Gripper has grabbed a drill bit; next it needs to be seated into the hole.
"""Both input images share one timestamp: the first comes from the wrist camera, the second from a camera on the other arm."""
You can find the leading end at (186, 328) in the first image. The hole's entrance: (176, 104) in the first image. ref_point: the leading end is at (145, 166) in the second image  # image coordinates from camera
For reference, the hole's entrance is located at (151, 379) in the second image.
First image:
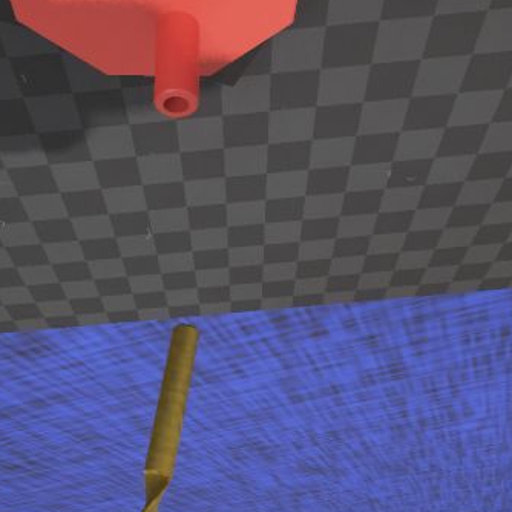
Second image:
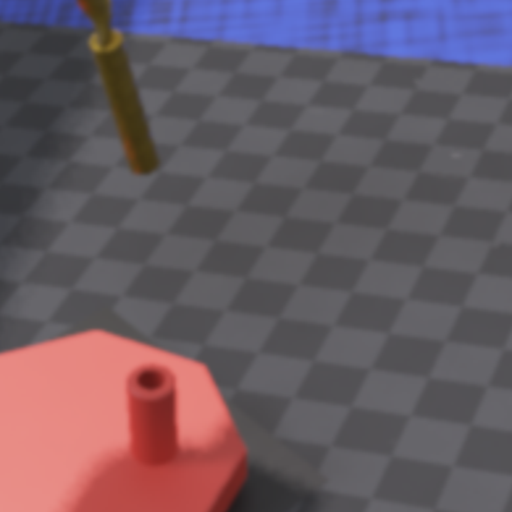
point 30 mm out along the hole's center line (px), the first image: (174, 256)
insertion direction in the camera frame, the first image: [0.00, -0.97, 0.26]
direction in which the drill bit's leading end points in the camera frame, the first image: [0.17, -0.91, 0.37]
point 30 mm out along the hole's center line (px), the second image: (143, 242)
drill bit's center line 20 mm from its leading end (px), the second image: (113, 65)
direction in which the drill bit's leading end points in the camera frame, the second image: [0.13, 0.61, 0.78]
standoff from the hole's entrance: 43 mm
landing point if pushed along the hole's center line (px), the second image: (155, 370)
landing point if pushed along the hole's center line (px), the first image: (188, 103)

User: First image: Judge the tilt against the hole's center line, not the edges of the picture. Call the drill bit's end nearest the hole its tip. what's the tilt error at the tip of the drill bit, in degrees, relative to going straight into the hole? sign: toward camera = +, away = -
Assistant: -6.4°

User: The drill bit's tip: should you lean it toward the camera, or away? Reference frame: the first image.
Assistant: toward

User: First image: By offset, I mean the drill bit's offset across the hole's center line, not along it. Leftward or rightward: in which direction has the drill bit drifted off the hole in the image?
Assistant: Rightward

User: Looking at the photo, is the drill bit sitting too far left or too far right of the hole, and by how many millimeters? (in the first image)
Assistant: Too far right, 2 mm

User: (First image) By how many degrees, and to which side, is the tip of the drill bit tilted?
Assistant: 9.8° to the right

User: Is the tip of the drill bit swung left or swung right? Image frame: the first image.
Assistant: It's swung right.

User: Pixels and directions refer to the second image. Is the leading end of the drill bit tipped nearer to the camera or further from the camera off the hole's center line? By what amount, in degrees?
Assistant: 5.4° further

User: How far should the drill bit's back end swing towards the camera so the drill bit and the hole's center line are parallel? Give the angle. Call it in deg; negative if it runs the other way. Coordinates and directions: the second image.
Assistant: -5.4
